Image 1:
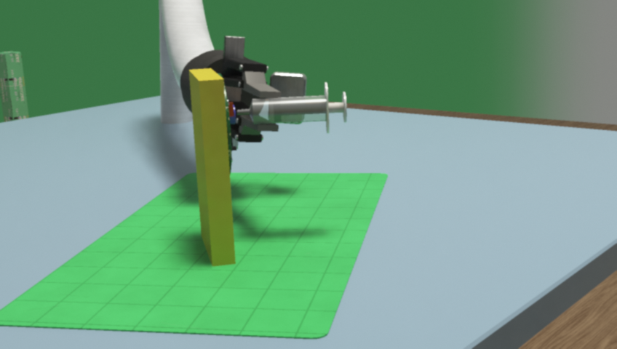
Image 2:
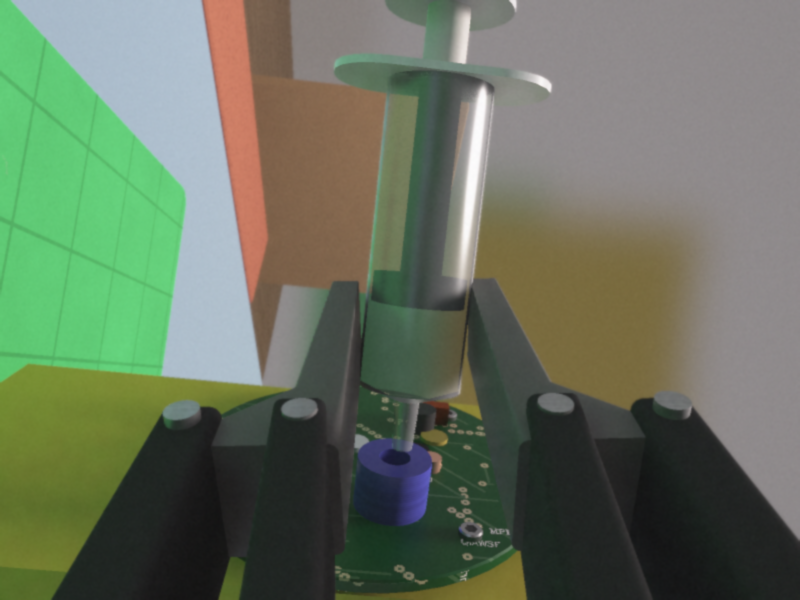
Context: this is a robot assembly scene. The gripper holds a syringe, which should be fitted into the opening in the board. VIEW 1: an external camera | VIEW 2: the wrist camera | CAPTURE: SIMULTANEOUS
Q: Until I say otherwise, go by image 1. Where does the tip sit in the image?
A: [237, 112]
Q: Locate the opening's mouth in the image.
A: [234, 114]
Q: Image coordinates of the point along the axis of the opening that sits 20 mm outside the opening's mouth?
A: [257, 112]
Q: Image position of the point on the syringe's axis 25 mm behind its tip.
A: [267, 111]
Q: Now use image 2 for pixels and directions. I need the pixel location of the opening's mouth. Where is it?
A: [395, 456]
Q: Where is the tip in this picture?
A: [401, 448]
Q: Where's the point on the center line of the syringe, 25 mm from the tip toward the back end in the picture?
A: [414, 331]
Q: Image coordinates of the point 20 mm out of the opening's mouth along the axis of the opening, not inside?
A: [405, 370]
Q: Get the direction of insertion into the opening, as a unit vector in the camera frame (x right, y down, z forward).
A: [-0.11, 0.96, 0.27]
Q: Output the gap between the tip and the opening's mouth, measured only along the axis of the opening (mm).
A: 3
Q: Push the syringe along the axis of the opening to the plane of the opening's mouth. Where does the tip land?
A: [400, 460]
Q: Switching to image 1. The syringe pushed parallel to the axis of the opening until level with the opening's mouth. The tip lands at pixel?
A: [233, 112]
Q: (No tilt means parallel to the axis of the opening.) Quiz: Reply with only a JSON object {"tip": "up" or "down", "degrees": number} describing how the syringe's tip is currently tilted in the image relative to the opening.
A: {"tip": "up", "degrees": 2}
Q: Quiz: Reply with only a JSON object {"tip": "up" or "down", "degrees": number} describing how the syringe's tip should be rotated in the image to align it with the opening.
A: {"tip": "down", "degrees": 2}
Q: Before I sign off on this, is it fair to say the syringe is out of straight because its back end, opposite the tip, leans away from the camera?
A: No
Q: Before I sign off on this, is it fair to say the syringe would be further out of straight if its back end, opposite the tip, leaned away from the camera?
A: No
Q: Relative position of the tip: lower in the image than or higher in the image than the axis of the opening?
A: higher
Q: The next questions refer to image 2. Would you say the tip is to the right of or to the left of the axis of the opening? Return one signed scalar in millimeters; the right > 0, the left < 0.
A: 1
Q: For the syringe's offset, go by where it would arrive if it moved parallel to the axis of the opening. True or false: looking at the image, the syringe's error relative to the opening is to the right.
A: True
